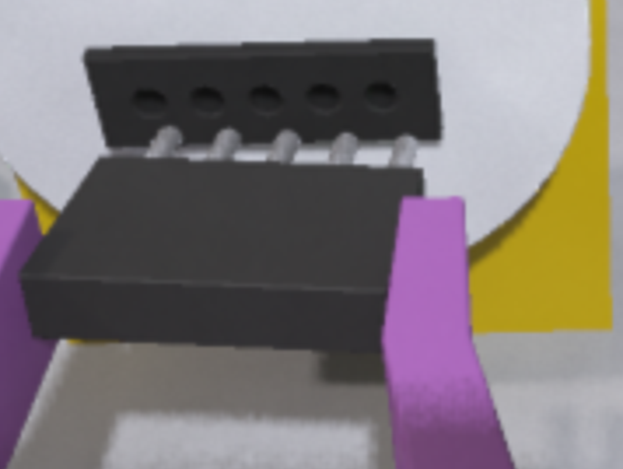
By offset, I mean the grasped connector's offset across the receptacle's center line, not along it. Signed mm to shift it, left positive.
4.4 mm

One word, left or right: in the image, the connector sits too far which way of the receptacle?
right

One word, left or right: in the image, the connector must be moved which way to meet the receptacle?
left

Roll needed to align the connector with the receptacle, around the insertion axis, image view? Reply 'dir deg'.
ccw 2

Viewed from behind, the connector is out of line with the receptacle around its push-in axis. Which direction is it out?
Clockwise

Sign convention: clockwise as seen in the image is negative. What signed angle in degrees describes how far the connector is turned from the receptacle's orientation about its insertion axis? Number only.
-2

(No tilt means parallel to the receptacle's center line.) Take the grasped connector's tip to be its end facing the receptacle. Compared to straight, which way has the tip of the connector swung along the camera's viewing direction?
Away from the camera

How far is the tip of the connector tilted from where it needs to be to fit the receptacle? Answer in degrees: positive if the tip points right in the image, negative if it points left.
+6°

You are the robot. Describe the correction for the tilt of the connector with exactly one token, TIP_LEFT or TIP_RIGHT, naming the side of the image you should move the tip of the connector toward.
TIP_LEFT
